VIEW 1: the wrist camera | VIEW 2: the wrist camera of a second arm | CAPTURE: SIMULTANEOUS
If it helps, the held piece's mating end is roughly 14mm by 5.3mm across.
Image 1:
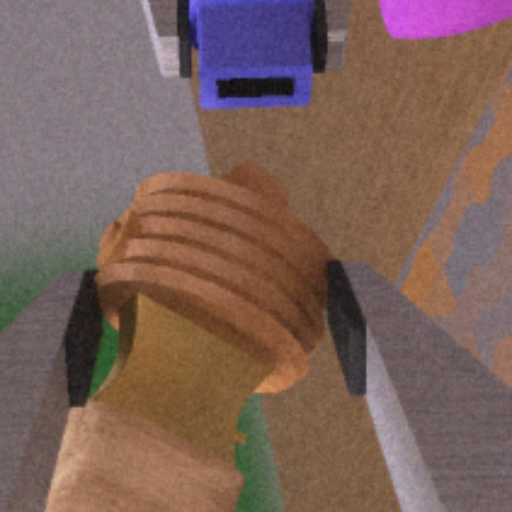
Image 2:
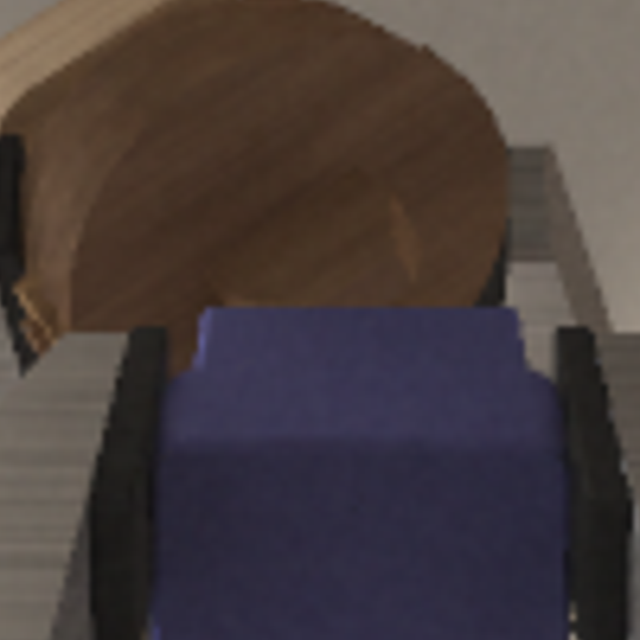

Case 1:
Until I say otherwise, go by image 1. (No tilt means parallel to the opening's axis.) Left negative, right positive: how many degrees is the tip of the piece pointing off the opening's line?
21°
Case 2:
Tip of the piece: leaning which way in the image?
Right
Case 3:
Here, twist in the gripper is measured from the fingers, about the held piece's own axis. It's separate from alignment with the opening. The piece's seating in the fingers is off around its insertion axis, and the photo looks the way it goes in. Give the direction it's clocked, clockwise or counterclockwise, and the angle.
clockwise, 29°
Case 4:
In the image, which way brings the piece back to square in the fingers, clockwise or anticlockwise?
anticlockwise
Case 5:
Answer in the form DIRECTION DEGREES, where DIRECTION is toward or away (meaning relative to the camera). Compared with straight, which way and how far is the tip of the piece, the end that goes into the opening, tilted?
away 2
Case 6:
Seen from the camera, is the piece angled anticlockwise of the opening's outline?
No
